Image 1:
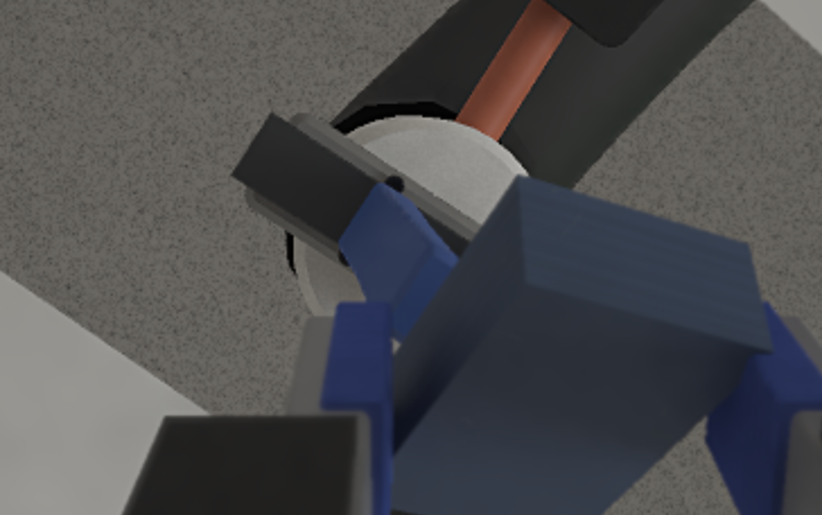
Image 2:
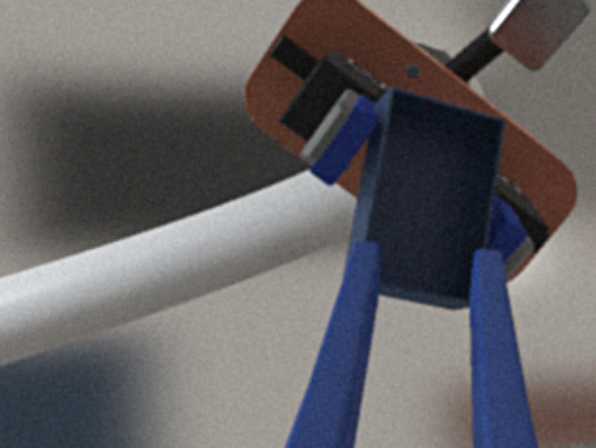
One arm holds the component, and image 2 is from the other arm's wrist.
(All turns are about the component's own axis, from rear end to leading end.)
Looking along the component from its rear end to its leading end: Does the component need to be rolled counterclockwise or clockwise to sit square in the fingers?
Counterclockwise

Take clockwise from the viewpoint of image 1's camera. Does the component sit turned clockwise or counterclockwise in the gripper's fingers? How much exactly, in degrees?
Clockwise, 22.9°

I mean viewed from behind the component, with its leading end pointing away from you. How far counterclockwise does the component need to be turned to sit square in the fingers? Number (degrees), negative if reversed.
22.9

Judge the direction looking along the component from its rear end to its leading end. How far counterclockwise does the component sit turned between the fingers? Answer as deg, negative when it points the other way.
-22.9

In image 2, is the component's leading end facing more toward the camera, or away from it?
Toward
